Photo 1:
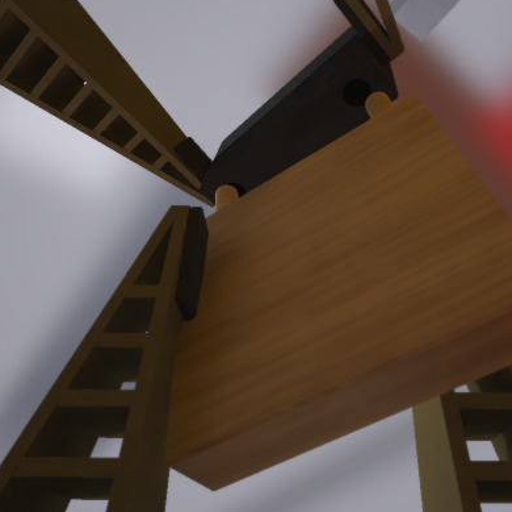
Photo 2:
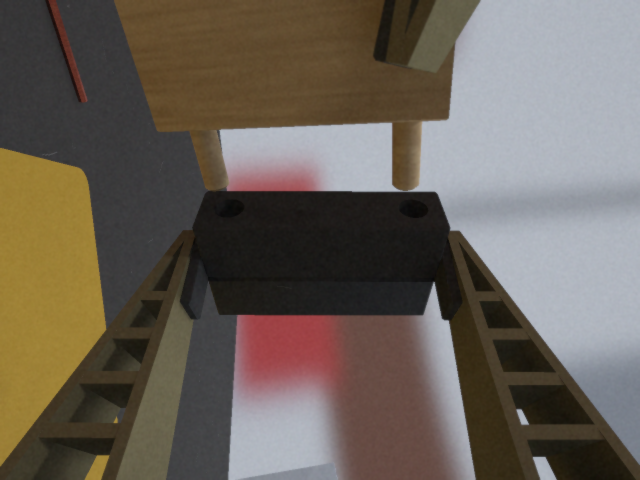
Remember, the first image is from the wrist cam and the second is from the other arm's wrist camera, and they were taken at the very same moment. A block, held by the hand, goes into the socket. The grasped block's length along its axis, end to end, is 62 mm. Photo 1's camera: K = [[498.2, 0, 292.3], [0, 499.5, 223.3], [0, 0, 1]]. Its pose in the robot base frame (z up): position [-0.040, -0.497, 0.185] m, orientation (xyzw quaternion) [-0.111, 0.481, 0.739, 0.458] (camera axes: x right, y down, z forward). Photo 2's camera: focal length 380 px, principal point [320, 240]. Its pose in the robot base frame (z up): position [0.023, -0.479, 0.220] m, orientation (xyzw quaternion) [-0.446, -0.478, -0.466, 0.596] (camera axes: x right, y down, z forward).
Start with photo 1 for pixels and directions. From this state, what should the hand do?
Swing the block's rear end 12° to the left, pivoting on its leading end. Roll it 11° anticlockwise, as seen from its rear end. Shift the block 2 mm to the left and 2 mm away from the viewer. Then guide it straight in.

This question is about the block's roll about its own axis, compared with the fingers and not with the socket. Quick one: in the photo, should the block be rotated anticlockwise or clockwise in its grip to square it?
It should be rotated clockwise in its grip.

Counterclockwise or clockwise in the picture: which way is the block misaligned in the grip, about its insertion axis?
counterclockwise
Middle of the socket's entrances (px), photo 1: [291, 147]
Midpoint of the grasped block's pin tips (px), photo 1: [298, 149]
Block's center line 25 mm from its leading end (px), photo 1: [314, 218]
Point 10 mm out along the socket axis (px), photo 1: [286, 167]
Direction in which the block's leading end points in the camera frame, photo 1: [-0.11, -0.60, 0.79]
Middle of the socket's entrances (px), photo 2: [321, 208]
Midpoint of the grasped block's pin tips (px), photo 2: [306, 186]
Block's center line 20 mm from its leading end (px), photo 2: [292, 79]
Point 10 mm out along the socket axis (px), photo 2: [321, 167]
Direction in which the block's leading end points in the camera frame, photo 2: [0.10, 0.84, 0.54]
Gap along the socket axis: 5 mm
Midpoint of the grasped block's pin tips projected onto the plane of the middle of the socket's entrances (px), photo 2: [307, 208]
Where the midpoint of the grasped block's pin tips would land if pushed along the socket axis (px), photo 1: [300, 139]

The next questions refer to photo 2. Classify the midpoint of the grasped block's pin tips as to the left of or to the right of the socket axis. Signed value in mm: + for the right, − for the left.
-3
